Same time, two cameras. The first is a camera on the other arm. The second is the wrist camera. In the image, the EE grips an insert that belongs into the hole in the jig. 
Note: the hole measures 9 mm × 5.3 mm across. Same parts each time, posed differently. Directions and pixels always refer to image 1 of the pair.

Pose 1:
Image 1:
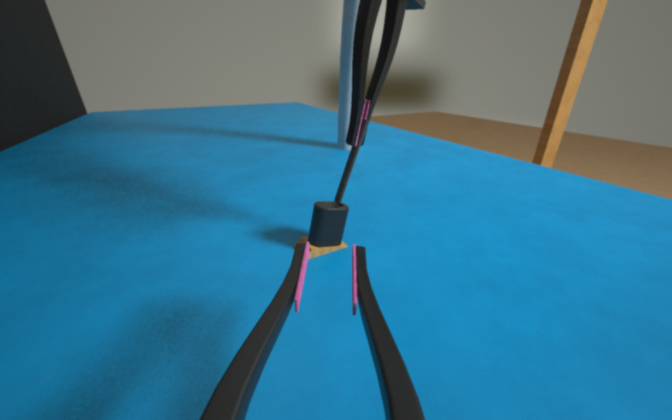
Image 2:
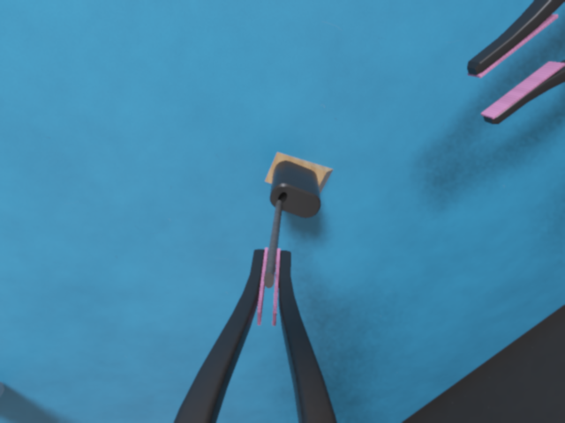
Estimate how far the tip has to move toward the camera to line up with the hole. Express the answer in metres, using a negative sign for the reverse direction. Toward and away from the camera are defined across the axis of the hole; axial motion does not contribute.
0.005
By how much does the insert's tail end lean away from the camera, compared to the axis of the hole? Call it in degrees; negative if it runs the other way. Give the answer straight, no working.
-3.9
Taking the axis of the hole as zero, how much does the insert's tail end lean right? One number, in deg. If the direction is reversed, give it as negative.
6.6
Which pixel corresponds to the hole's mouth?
[340, 204]
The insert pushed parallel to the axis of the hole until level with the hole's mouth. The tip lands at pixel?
[337, 202]
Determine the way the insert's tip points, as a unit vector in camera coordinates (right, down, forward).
[-0.30, 0.87, 0.39]
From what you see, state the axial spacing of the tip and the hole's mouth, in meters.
0.001 m

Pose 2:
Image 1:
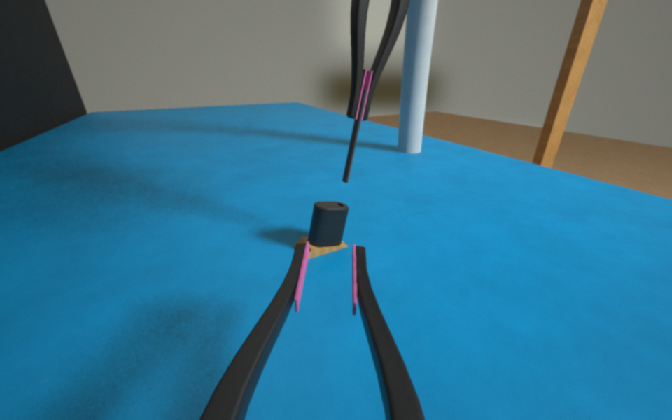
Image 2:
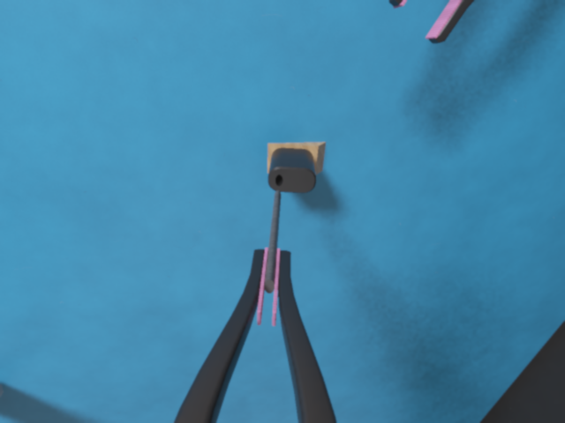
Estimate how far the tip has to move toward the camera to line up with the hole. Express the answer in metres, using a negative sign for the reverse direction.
0.000
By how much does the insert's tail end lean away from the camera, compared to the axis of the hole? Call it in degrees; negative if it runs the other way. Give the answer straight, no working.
0.0
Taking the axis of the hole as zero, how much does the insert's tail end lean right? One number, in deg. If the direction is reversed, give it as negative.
0.0
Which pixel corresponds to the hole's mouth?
[340, 204]
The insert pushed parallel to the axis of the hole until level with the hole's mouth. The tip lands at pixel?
[340, 204]
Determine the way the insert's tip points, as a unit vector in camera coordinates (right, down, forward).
[-0.19, 0.92, 0.33]
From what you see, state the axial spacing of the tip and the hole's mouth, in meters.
0.022 m

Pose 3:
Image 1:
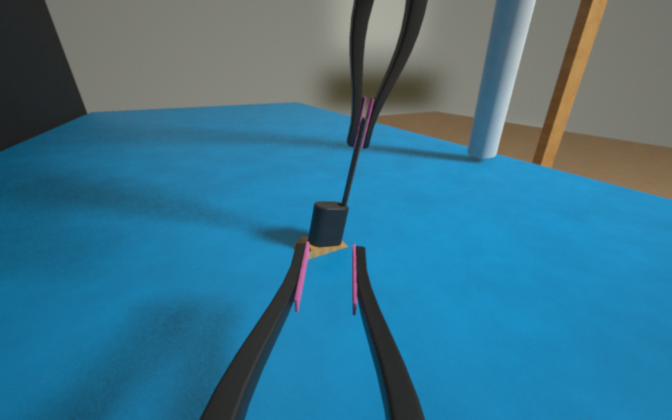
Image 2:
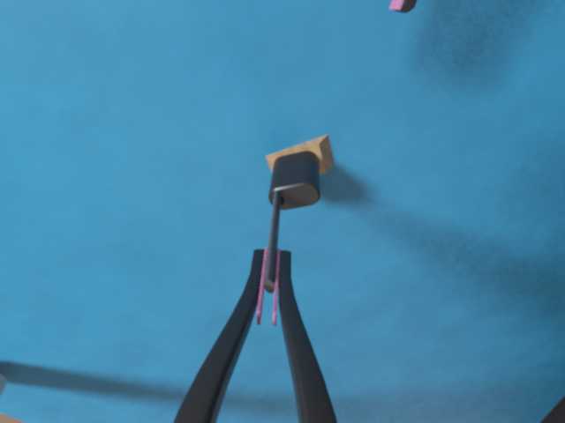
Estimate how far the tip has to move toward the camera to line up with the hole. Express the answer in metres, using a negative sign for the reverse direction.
-0.005
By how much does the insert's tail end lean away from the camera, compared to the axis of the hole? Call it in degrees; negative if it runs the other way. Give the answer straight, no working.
-11.0
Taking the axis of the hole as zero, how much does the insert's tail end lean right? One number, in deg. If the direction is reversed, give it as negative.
1.0
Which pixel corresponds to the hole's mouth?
[340, 204]
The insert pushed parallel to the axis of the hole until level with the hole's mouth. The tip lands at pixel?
[343, 207]
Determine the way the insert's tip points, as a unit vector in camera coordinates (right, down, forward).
[-0.19, 0.84, 0.50]
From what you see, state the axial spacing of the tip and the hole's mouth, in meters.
0.002 m

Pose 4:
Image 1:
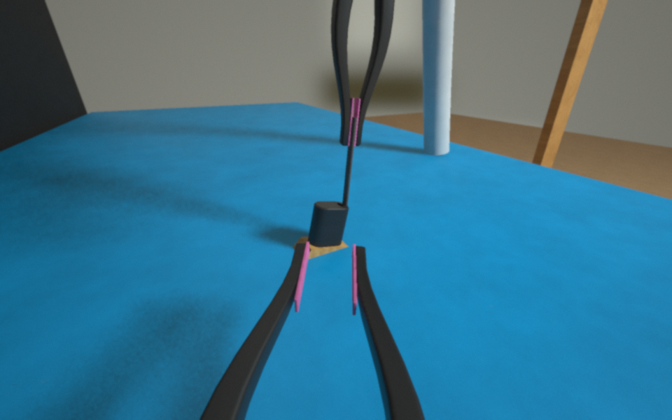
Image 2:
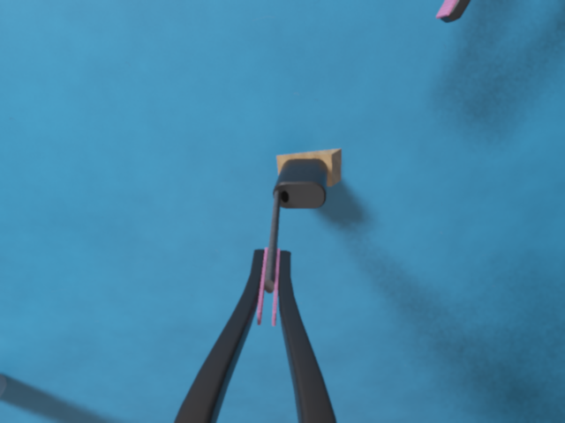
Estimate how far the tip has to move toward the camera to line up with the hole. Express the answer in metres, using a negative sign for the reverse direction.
0.002
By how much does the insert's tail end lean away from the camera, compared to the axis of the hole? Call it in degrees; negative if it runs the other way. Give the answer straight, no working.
-3.8
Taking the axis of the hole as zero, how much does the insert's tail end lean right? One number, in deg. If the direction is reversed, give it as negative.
-5.8
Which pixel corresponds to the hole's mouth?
[340, 204]
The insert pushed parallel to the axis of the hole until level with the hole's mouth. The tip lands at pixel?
[344, 205]
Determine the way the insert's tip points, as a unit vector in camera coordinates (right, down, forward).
[-0.09, 0.92, 0.39]
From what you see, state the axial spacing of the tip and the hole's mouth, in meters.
0.000 m

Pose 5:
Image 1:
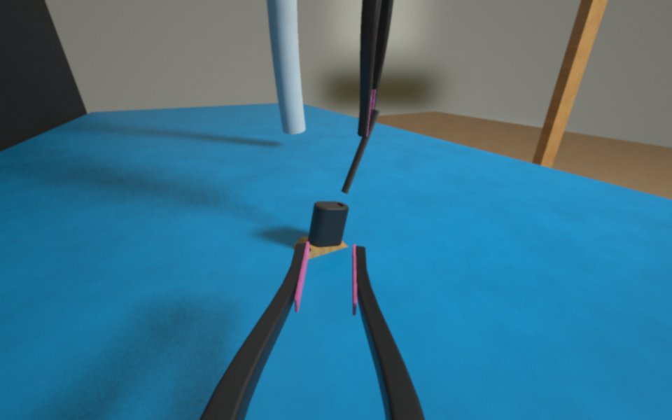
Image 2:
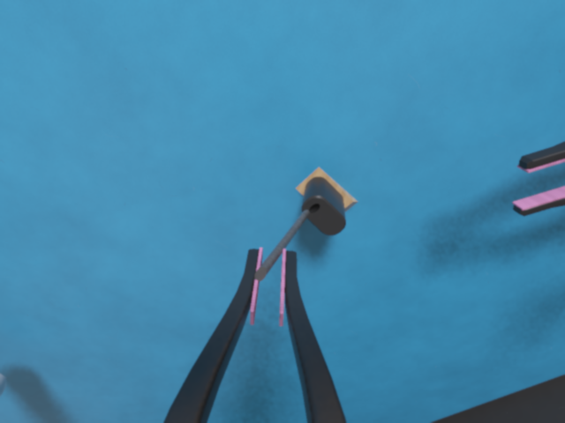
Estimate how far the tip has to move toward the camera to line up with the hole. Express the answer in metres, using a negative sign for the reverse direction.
0.005
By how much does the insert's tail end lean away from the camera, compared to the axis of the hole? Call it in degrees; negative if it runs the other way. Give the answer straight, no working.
8.1
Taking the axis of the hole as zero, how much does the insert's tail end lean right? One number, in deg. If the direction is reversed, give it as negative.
9.3
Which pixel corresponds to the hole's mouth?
[340, 204]
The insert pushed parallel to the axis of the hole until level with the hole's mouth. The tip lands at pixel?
[342, 203]
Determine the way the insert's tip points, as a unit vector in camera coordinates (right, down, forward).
[-0.36, 0.91, 0.19]
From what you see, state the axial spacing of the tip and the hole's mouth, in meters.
0.011 m
